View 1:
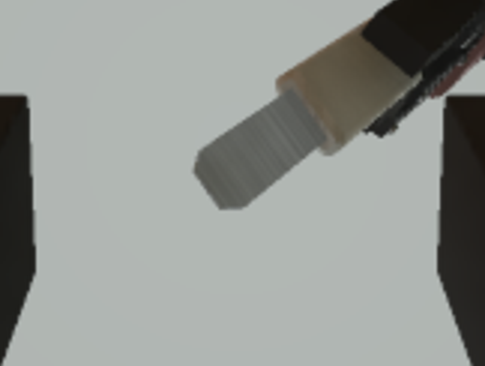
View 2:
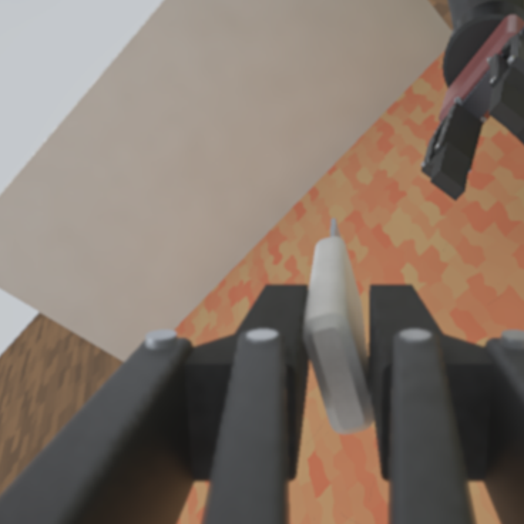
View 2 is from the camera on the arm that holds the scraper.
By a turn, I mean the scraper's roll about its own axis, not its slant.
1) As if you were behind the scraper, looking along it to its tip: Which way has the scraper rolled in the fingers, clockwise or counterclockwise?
Counterclockwise
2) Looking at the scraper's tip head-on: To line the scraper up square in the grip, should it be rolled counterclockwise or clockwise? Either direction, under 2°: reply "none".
Counterclockwise
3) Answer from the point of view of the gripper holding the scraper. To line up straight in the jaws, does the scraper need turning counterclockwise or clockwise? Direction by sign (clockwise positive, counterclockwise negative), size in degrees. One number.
15
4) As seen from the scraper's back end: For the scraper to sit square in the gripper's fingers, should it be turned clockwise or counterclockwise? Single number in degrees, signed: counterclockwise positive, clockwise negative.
-15
